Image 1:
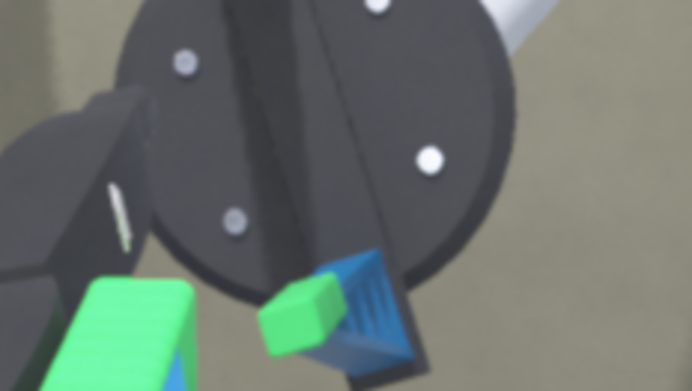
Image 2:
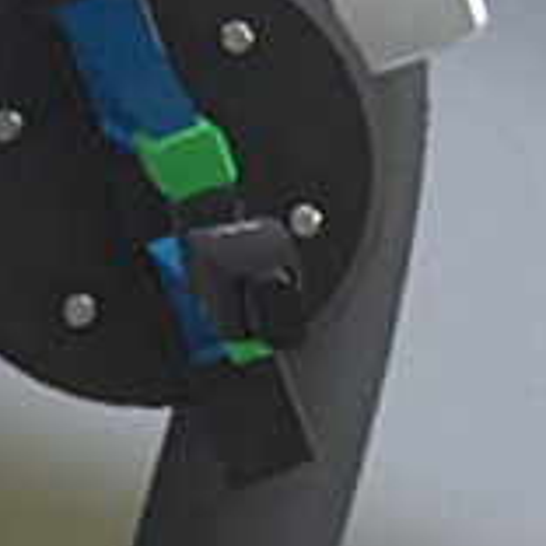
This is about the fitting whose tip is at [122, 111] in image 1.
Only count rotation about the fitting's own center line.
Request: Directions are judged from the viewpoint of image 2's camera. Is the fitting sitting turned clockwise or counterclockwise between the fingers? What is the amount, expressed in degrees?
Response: Clockwise, 11°
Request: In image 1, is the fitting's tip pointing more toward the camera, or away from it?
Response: Away
